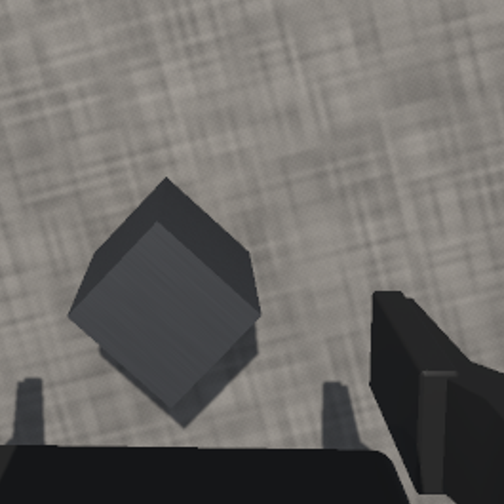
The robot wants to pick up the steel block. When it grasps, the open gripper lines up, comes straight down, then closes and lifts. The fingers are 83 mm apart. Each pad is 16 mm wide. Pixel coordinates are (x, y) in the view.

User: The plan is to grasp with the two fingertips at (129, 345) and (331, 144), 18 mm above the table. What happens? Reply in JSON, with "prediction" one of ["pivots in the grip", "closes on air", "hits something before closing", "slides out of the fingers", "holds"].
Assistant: {"prediction": "holds"}
